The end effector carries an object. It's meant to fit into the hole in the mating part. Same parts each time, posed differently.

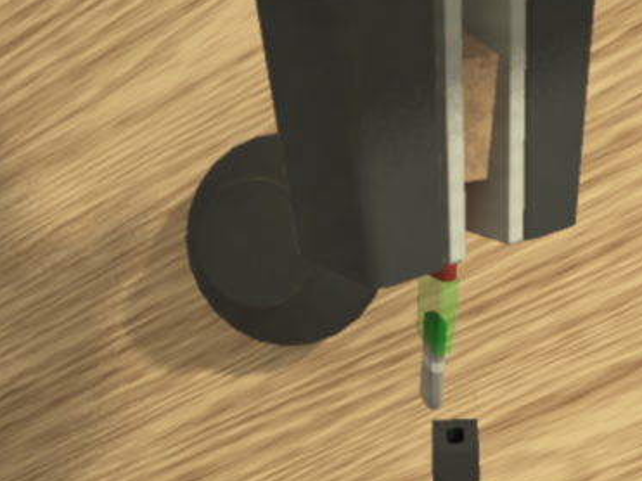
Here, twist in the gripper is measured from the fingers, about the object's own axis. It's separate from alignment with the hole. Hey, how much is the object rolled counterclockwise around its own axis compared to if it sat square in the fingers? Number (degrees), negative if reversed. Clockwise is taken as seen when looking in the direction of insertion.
-15
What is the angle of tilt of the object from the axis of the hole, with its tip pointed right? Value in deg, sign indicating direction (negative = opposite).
-5

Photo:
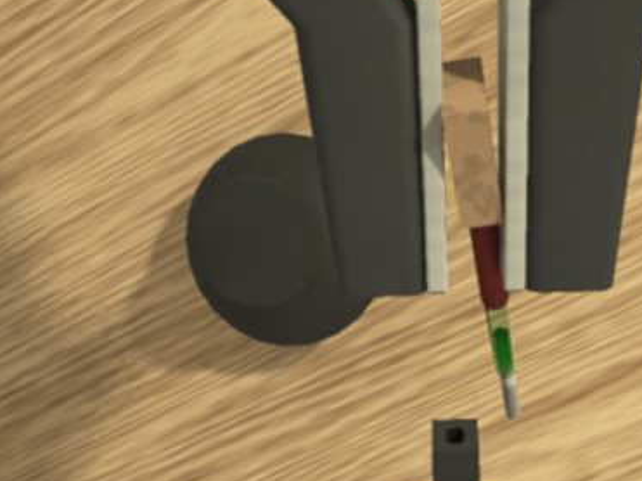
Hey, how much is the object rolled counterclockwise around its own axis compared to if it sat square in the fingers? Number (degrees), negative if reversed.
1
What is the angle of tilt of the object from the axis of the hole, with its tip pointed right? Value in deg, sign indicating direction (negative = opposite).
7

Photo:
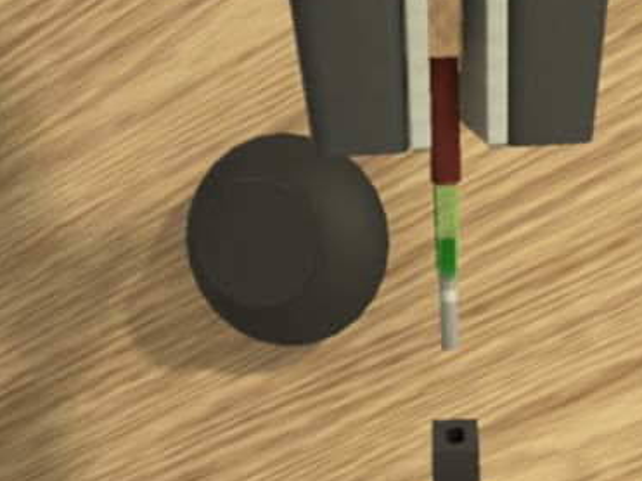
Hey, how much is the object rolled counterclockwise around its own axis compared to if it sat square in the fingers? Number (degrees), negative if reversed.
-11
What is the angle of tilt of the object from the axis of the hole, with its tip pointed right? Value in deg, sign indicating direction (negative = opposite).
0

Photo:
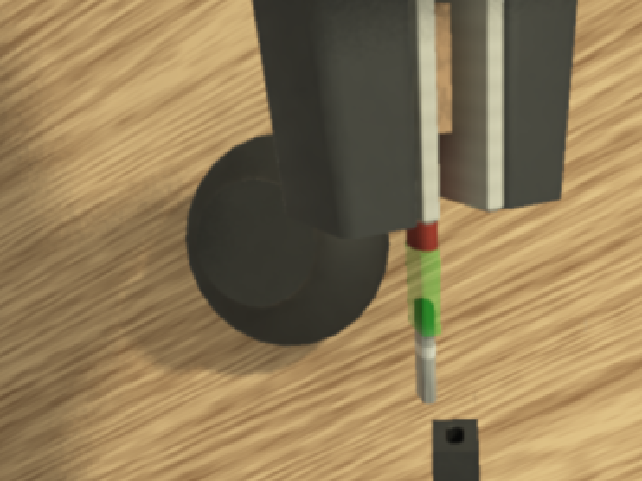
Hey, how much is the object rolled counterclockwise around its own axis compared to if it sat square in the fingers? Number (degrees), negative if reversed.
-16
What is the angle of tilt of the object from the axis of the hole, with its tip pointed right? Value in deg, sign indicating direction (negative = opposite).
0

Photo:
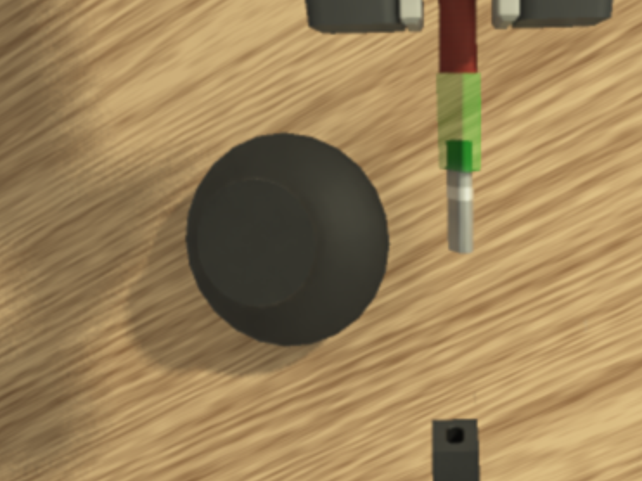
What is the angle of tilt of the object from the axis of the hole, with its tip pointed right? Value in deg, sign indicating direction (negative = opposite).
0

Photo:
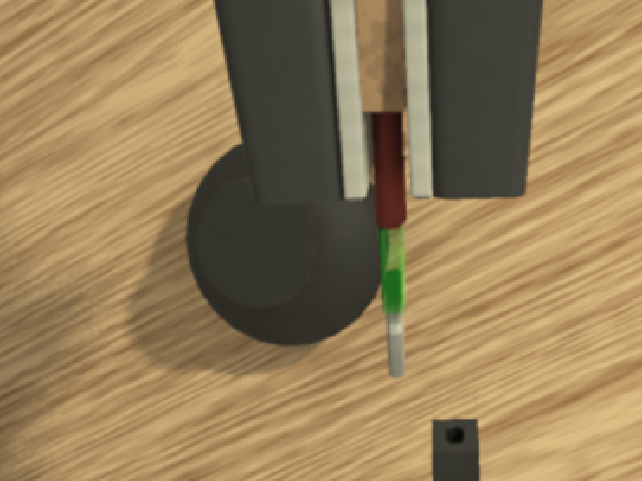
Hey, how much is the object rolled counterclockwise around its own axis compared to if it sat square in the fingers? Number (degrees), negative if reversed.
0
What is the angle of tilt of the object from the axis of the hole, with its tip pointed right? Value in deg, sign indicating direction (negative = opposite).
-1

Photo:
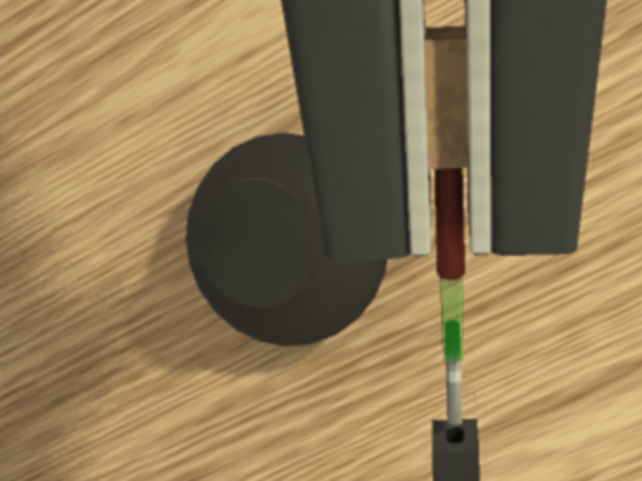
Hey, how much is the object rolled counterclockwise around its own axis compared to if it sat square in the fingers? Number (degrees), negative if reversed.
0
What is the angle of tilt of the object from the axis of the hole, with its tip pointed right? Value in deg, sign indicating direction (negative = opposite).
0

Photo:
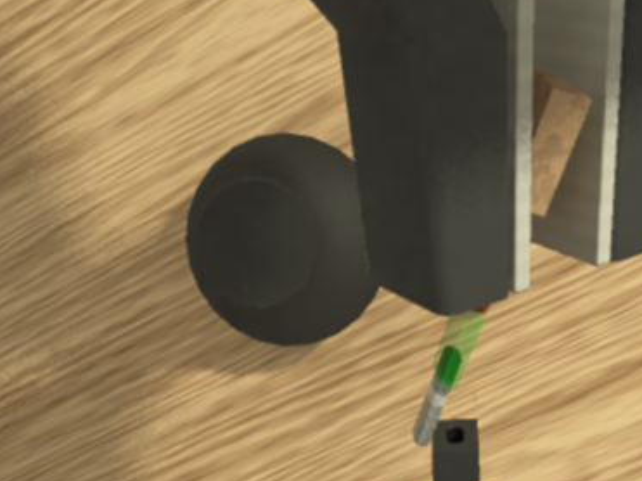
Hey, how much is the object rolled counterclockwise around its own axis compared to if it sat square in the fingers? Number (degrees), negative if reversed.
-31
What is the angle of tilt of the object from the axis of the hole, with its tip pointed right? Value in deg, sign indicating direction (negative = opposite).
-21
